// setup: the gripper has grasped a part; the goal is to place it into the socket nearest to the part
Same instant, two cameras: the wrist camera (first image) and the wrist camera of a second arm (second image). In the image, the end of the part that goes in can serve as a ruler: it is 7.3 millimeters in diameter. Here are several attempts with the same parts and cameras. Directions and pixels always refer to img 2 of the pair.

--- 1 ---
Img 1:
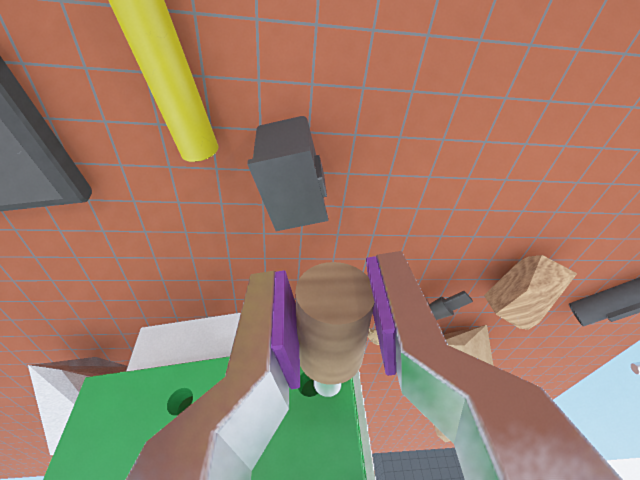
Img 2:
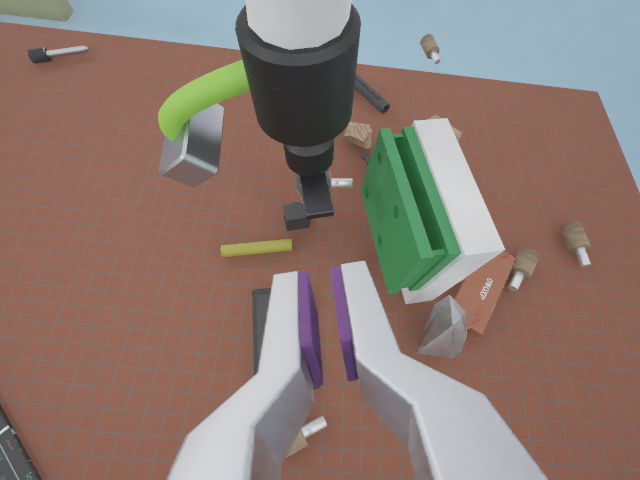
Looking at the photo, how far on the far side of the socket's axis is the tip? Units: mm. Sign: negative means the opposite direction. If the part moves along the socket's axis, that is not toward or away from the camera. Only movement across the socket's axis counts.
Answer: -1.2

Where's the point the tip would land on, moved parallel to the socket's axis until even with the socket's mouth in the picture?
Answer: (366, 181)

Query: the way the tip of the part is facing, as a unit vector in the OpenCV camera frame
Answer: [1.00, 0.01, 0.00]

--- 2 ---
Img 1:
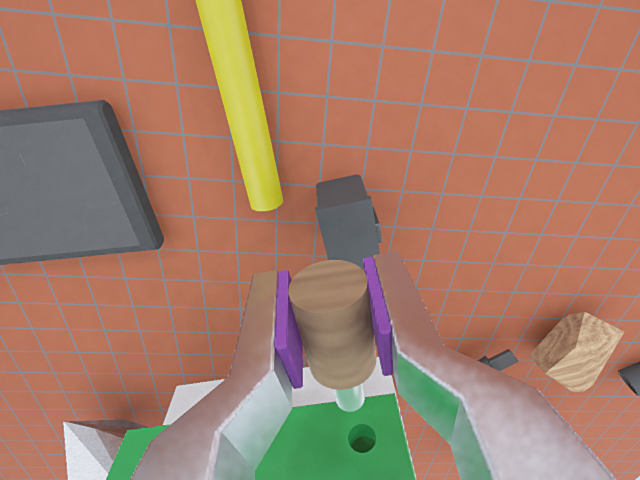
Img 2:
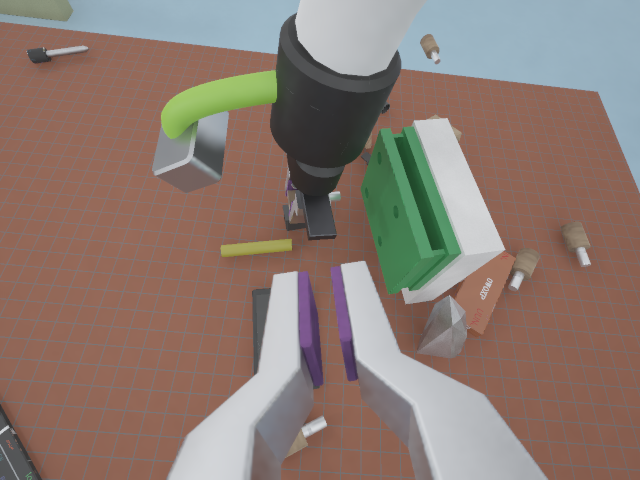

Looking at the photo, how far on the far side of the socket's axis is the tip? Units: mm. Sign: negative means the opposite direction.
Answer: -1.6

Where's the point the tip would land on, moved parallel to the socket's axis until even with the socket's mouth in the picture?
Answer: (367, 193)

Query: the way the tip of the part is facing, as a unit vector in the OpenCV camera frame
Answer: [0.98, -0.12, 0.14]

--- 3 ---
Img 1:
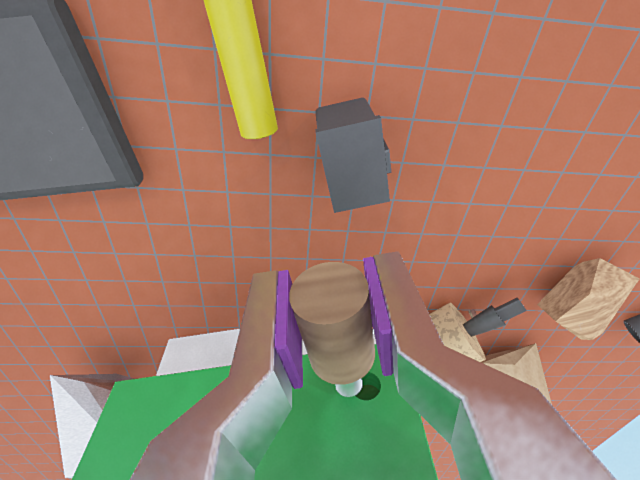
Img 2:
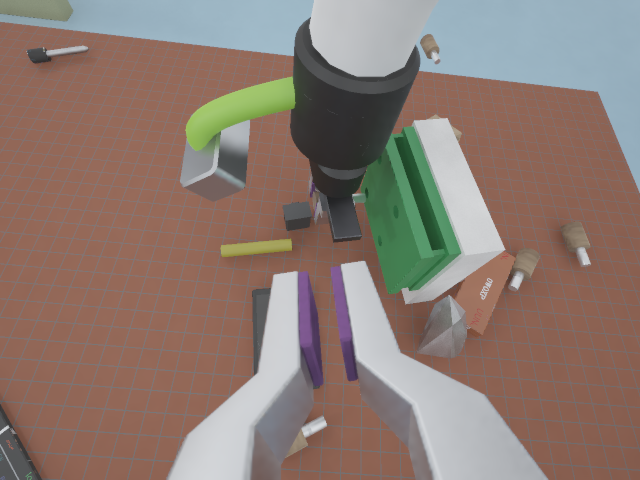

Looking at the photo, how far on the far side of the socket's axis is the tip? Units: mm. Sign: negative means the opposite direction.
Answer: -2.8

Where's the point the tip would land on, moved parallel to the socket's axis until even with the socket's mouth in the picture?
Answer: (368, 197)

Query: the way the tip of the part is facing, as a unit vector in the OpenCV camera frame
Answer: [0.98, -0.11, 0.18]

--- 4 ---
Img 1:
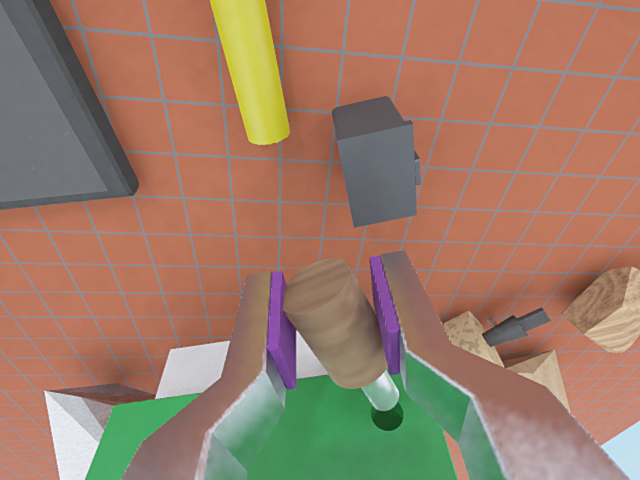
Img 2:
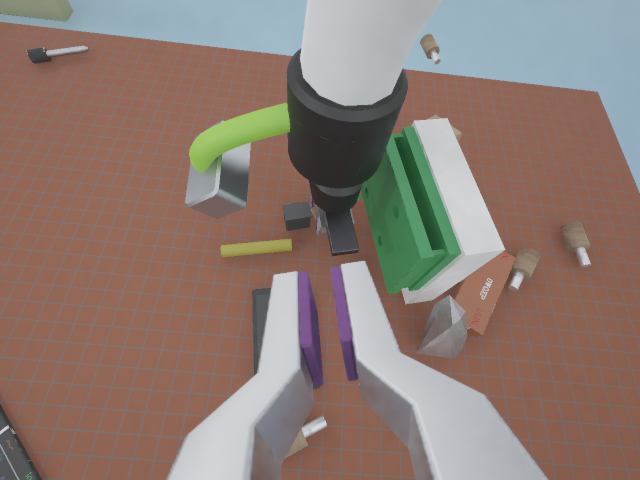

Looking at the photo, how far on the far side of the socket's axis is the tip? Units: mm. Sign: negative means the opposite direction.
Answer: 1.5

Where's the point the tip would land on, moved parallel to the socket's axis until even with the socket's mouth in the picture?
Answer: (366, 193)

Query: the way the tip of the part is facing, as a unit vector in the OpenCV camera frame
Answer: [0.88, -0.47, 0.07]

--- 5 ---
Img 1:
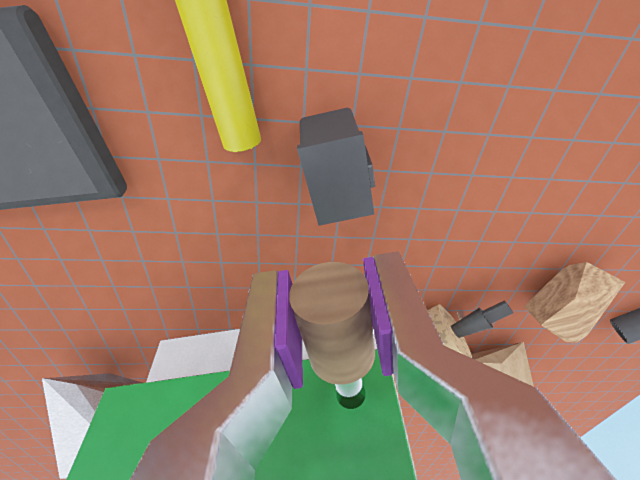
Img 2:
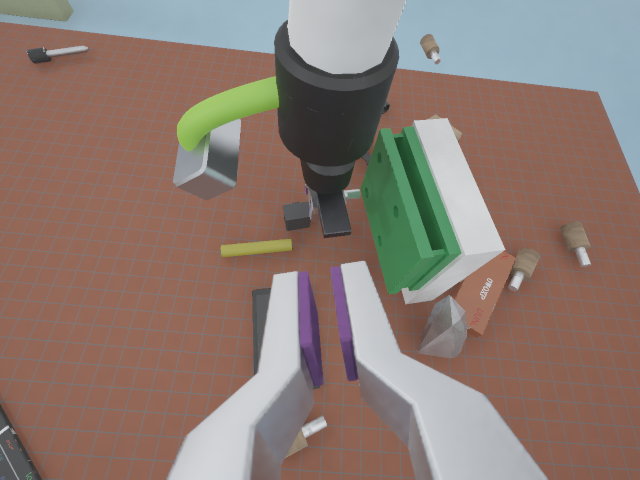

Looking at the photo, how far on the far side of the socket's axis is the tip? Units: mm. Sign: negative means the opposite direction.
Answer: 0.0

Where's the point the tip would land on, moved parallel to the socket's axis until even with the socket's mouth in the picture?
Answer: (366, 192)

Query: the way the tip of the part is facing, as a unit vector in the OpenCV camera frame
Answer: [0.98, -0.12, 0.14]

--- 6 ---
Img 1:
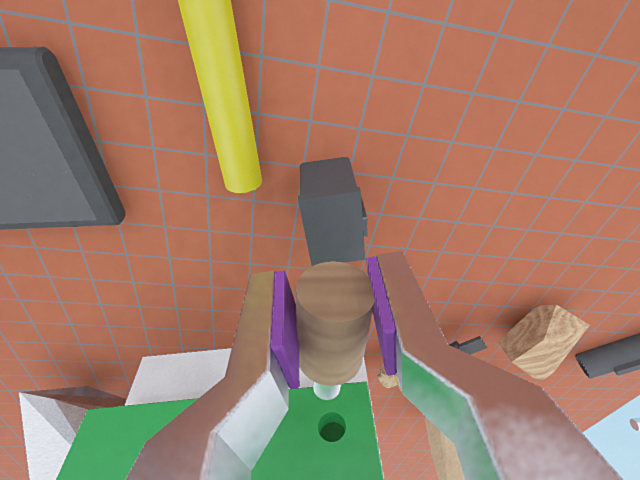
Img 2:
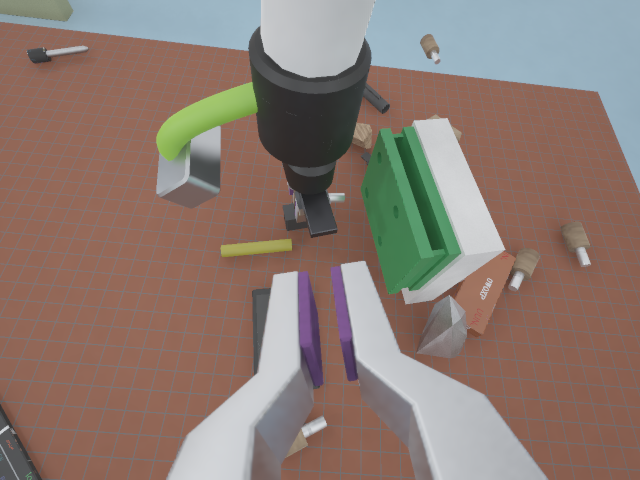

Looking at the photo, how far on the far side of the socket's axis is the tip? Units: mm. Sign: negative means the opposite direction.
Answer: 2.7

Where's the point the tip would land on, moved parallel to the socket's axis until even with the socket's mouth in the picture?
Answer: (365, 195)

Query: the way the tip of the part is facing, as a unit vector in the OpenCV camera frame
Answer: [1.00, -0.02, 0.09]
